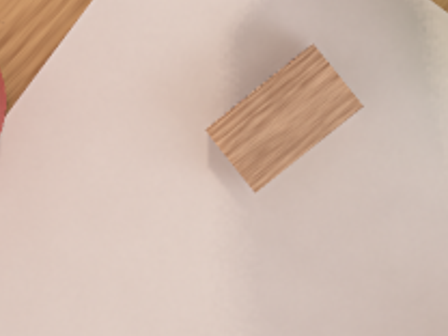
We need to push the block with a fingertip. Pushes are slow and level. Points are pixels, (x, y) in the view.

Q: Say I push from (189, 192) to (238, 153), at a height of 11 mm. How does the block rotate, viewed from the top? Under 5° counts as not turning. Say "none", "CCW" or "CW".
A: none

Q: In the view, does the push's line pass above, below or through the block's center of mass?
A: Through it

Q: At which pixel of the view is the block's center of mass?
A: (283, 117)
